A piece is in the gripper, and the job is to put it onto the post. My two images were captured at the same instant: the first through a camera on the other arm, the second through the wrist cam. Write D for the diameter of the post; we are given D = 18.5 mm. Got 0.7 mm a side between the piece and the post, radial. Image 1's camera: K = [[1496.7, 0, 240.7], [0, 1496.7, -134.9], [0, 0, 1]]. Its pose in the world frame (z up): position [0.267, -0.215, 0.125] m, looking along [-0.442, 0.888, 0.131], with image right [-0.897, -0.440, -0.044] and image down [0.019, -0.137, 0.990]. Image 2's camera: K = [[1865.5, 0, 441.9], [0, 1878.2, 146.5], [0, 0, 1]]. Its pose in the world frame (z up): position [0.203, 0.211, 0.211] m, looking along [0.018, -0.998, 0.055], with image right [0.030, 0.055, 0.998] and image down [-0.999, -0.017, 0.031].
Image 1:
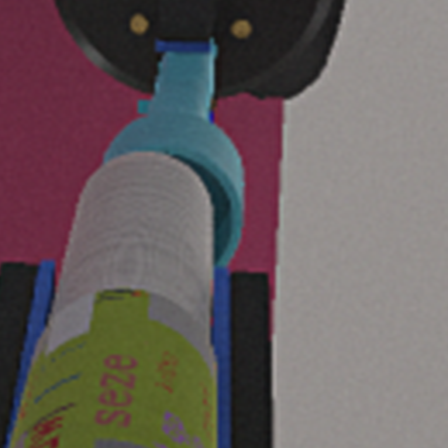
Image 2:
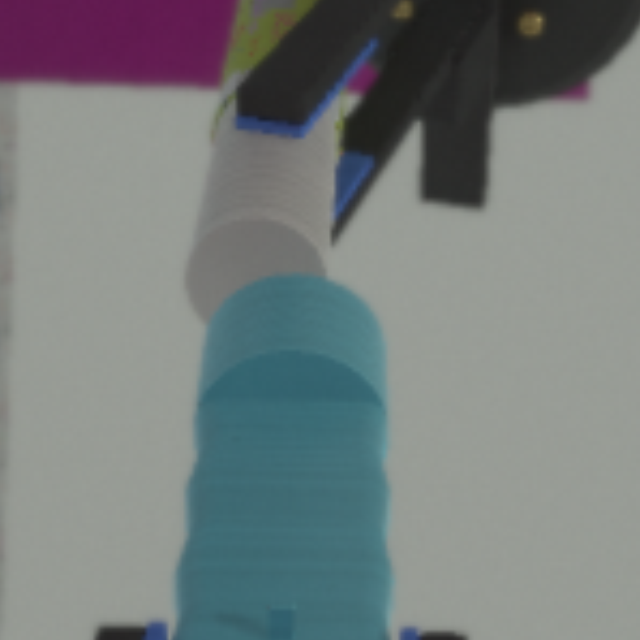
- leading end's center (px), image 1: (165, 220)
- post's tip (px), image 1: (144, 216)
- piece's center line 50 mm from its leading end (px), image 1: (182, 121)
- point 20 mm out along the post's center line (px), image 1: (151, 166)
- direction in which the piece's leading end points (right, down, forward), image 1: [-0.01, 0.12, -0.99]
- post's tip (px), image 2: (256, 282)
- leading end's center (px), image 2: (294, 352)
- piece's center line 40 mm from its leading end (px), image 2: (285, 557)
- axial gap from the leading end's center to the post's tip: 13.1 mm
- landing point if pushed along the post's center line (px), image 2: (299, 301)
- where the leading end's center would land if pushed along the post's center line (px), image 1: (161, 256)
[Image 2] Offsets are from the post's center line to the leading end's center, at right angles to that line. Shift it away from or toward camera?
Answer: Toward
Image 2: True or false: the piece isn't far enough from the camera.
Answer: False
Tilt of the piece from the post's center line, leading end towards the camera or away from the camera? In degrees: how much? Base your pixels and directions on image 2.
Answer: towards, 1.5°
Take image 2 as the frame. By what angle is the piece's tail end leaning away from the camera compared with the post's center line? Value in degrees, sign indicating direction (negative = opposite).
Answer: 1.5
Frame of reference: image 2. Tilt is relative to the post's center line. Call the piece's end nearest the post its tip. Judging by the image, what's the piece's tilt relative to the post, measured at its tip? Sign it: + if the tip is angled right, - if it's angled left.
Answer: -1.7°
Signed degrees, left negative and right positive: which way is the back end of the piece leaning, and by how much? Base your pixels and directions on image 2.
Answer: +1.7°
